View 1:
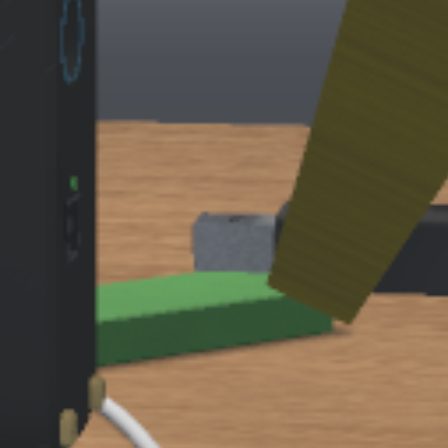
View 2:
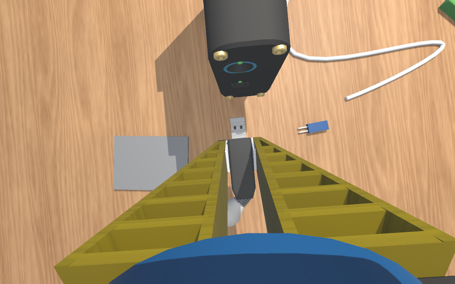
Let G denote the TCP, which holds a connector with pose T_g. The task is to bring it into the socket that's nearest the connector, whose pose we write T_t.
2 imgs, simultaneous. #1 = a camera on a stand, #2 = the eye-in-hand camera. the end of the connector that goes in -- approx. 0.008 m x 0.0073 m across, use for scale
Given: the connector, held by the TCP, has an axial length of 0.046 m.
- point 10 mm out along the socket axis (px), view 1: (139, 230)
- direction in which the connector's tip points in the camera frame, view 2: [-0.09, -1.00, 0.01]
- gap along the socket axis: 19 mm
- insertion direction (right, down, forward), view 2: [-0.08, -1.00, 0.01]
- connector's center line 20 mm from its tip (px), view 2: (240, 152)
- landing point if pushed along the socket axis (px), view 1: (68, 237)
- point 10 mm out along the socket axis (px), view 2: (241, 102)
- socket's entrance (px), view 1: (72, 228)
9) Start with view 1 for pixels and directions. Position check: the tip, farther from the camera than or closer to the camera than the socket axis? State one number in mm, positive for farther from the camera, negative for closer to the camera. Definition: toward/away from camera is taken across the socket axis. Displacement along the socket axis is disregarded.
-3
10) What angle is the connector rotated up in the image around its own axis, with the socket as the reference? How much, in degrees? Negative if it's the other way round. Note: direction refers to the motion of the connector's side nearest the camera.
0.0
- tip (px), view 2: (237, 118)
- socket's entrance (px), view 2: (239, 84)
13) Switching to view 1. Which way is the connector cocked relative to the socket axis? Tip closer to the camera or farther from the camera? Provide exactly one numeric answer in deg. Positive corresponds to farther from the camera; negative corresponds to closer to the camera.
-0.5
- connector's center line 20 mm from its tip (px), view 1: (335, 246)
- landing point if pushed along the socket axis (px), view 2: (234, 85)
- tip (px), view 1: (196, 242)
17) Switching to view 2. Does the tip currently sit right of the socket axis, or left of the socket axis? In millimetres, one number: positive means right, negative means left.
-3
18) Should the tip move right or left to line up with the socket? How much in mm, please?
3 mm right
